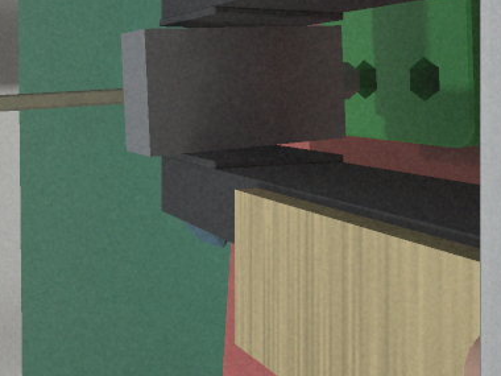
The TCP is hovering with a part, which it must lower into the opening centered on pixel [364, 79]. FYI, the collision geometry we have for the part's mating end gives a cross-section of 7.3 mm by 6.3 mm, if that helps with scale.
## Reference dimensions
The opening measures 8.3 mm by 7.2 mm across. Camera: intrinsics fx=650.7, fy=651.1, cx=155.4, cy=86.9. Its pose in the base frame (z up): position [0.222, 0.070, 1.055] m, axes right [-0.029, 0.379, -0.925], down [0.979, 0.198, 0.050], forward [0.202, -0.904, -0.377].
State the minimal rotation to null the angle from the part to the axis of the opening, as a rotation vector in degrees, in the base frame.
[0, 0, 0]

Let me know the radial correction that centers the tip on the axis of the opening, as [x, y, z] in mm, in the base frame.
[1.7, -7.5, 0.0]

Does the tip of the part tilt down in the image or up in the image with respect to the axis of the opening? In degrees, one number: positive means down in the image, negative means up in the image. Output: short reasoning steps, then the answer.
Tip at (349, 80)
30 mm back along its center line: (210, 88)
If it were straight, that would be at (210, 88)
The difference has a component of 0.1 px down in the image
At about 5.69 px/mm, that's 0.1 / 5.69 = 0.0 mm
Its rear end leans asin(0.0 / 30) = 0° that way
=> 0

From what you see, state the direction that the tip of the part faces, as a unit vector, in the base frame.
[0.00, 0.00, -1.00]

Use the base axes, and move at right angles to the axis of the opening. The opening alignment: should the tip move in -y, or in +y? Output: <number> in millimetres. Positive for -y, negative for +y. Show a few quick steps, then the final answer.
Move down in the image ≈ 0.0 mm, along [0.97, 0.22, 0.00]
Move away from the camera ≈ 7.7 mm, along [0.22, -0.97, 0.00]
y: 0.0 × 0.22 + 7.7 × -0.97 = -7.5 mm
=> +7.5

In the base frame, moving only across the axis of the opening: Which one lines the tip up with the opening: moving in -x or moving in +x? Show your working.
Move down in the image ≈ 0.0 mm, along [0.97, 0.22, 0.00]
Move away from the camera ≈ 7.7 mm, along [0.22, -0.97, 0.00]
x: 0.0 × 0.97 + 7.7 × 0.22 = 1.7 mm
=> +x

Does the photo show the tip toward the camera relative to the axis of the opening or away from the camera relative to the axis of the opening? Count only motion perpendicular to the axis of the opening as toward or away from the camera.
Toward
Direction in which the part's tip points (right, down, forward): [0.93, -0.05, 0.38]
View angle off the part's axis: 51°

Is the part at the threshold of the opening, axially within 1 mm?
No
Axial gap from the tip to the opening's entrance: 10.1 mm
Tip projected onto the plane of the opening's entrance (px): (390, 78)
